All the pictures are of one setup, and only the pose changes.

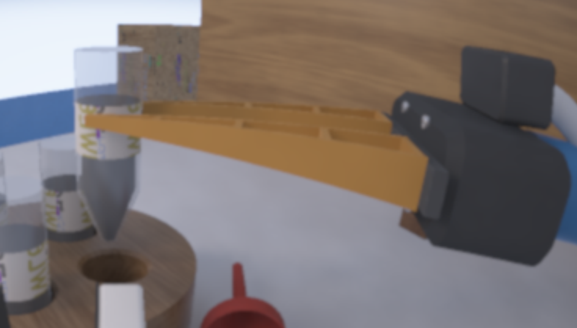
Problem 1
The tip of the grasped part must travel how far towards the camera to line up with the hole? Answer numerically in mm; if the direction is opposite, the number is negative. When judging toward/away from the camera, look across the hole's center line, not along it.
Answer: 5.1

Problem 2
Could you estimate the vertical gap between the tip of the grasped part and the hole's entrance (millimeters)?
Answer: 11.2 mm

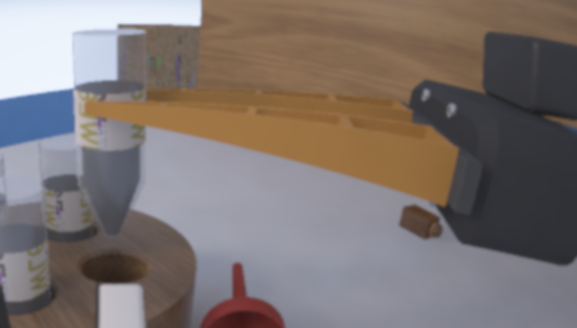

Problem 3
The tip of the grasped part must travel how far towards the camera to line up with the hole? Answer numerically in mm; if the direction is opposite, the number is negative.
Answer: -6.1

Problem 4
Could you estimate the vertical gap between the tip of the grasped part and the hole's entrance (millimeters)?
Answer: 19.2 mm
